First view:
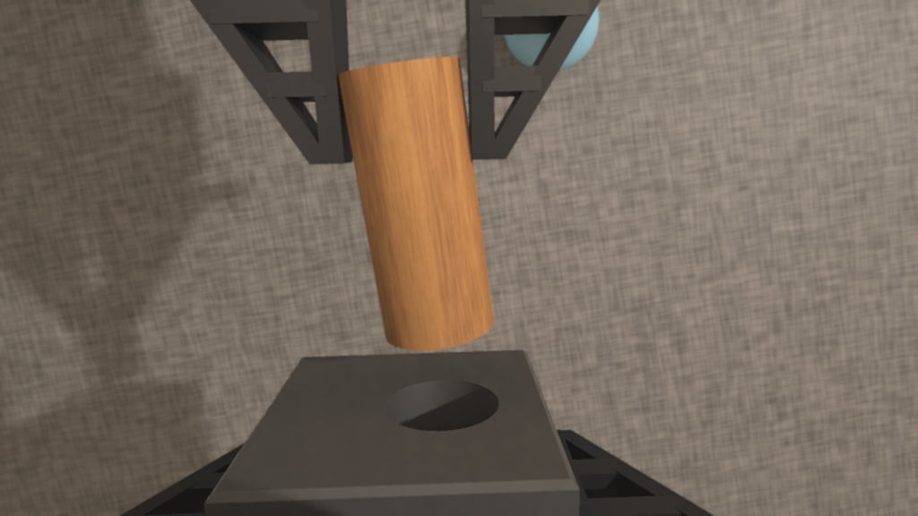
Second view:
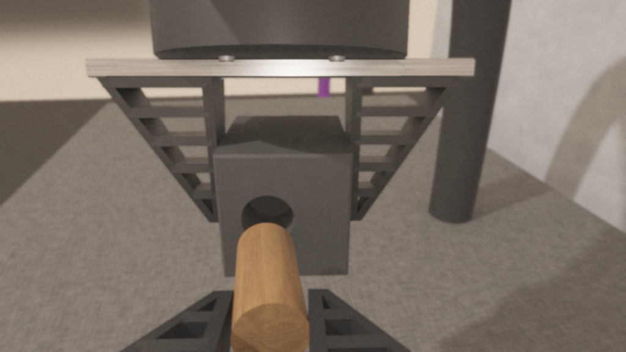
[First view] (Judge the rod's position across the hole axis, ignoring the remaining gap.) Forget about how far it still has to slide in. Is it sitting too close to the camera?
No

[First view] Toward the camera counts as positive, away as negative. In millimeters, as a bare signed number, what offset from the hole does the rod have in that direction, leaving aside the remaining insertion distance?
-4.2

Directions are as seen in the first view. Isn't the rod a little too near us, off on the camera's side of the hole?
No

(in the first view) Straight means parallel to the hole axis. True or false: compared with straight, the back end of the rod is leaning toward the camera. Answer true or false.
true

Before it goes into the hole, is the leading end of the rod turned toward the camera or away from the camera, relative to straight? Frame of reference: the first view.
away

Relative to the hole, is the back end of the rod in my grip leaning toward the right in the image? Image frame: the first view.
No

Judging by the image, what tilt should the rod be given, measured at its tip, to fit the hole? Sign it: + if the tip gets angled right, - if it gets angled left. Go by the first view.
-6°

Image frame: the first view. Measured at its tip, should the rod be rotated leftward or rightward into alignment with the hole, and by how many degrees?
Leftward, 6°
